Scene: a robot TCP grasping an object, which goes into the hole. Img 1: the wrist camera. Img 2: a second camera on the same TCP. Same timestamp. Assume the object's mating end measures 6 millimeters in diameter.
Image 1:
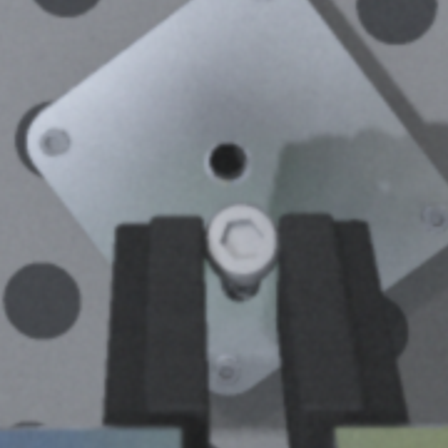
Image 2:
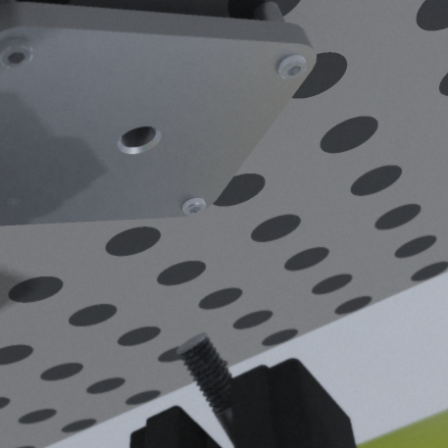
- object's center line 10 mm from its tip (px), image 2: (223, 395)
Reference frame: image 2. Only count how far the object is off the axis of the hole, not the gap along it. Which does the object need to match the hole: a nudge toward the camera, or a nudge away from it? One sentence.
It needs a nudge away from the camera.
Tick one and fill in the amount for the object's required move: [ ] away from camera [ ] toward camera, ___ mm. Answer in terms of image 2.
Away from camera, 4.8 mm
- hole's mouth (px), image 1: (228, 162)
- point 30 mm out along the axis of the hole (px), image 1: (235, 214)
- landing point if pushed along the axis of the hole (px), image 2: (125, 130)
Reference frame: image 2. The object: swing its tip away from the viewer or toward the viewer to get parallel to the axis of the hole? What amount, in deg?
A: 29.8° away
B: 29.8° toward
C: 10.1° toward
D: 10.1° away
A
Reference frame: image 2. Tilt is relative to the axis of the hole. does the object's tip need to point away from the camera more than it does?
yes
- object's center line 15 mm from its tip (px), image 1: (241, 256)
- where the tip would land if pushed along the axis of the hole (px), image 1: (228, 191)
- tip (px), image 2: (191, 341)
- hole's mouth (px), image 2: (139, 140)
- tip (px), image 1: (240, 280)
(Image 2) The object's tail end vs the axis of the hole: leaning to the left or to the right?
right
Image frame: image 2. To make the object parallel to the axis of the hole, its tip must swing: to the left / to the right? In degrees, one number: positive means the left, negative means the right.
-13.9
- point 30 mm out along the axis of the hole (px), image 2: (183, 277)
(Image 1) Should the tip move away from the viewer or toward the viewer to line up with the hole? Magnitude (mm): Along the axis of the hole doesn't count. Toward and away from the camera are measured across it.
5.2 mm toward
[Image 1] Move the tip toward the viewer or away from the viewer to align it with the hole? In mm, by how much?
5.2 mm toward
